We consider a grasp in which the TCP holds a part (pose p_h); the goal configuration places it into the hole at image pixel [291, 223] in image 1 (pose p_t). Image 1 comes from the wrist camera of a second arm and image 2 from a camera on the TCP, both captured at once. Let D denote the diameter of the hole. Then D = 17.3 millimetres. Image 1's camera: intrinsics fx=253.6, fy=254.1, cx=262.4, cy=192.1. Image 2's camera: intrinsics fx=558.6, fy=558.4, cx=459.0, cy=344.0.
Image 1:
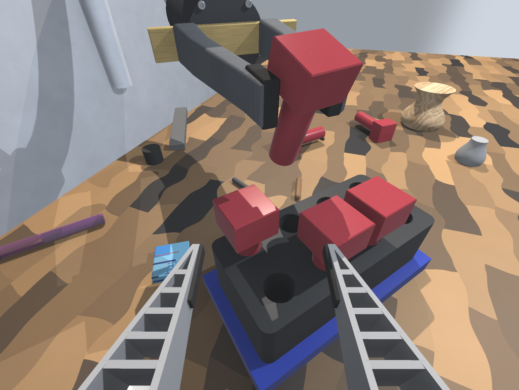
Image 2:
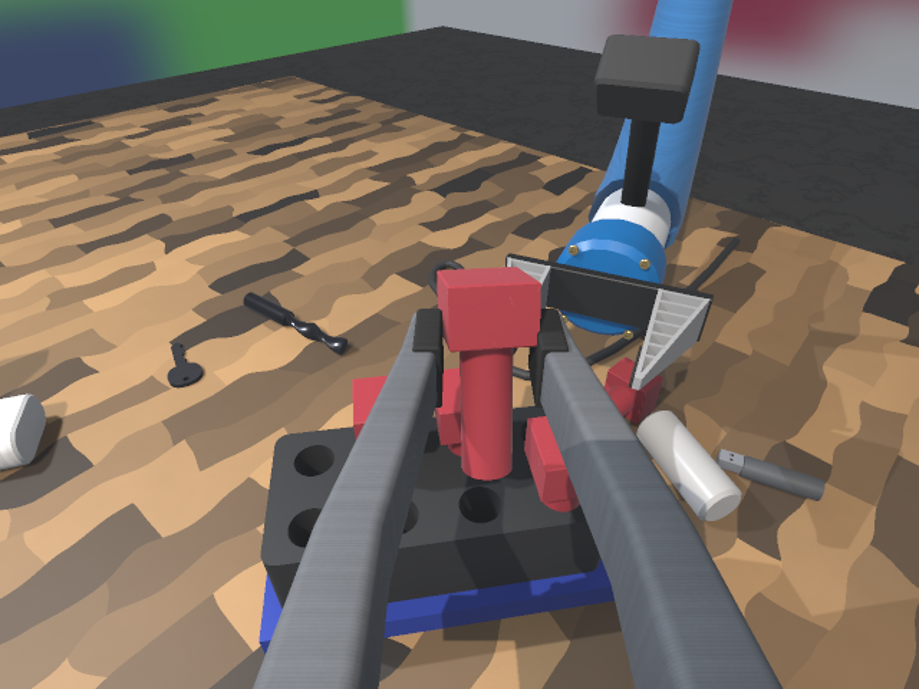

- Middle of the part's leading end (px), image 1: (282, 154)
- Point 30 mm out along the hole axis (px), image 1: (294, 187)
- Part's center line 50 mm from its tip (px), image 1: (307, 80)
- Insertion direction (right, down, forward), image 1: [0.01, 0.77, 0.64]
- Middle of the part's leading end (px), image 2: (486, 466)
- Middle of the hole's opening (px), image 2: (480, 504)
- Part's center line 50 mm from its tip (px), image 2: (485, 320)
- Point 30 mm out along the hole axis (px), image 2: (482, 455)
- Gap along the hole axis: 43.6 mm
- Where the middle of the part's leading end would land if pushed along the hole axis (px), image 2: (483, 540)
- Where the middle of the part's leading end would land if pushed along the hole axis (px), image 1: (279, 208)
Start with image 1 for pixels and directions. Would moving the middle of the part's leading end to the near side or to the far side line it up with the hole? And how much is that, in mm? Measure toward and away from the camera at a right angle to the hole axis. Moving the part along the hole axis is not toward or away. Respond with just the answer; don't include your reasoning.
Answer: Near side, 13.6 mm
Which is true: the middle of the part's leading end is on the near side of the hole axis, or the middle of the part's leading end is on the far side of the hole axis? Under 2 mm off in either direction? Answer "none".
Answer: Far side
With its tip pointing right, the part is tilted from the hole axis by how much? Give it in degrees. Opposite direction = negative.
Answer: -11
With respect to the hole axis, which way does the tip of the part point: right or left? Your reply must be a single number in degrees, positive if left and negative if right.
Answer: 11
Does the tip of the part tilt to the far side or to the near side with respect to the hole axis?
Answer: Far side
